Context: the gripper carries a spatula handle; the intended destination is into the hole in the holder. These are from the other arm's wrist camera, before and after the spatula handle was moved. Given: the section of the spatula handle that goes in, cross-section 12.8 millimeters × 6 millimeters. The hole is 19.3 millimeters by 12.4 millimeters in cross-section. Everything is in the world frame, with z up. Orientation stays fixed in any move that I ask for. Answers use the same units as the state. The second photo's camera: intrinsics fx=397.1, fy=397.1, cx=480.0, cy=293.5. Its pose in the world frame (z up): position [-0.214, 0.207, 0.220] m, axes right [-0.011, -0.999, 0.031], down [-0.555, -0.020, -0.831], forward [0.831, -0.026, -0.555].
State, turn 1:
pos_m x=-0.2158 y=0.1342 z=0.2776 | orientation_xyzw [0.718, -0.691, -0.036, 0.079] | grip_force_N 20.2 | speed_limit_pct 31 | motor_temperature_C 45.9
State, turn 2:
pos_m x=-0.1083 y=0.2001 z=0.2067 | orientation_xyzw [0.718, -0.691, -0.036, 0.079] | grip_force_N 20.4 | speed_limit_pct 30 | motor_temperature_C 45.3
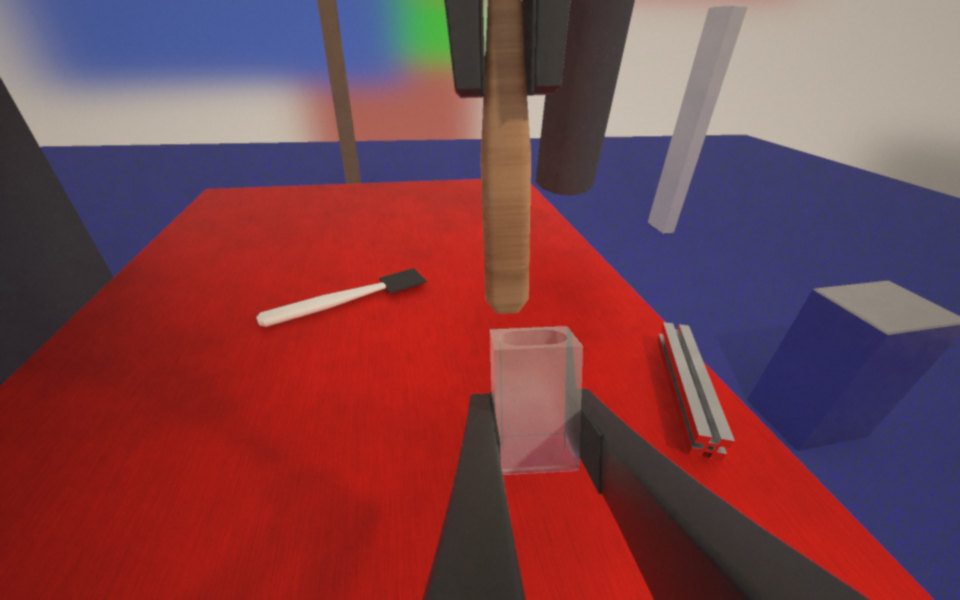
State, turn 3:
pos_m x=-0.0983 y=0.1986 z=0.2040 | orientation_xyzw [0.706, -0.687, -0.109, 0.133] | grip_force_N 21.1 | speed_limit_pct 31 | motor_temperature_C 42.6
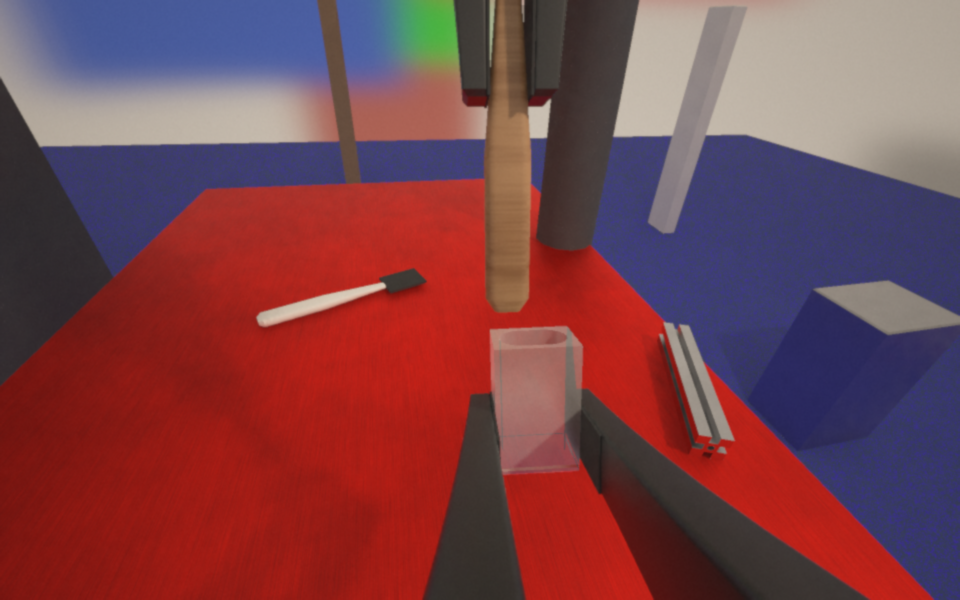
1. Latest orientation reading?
[0.706, -0.687, -0.109, 0.133]
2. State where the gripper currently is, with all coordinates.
x=-0.0983 y=0.1986 z=0.2040
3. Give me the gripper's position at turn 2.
x=-0.1083 y=0.2001 z=0.2067
